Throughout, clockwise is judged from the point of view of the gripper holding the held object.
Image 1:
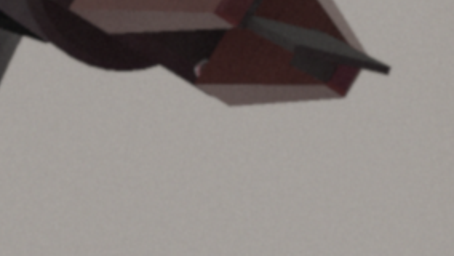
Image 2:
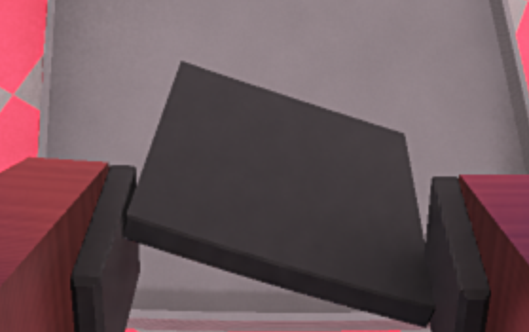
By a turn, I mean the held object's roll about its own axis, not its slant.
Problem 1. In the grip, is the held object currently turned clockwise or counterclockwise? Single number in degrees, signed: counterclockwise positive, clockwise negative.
-17
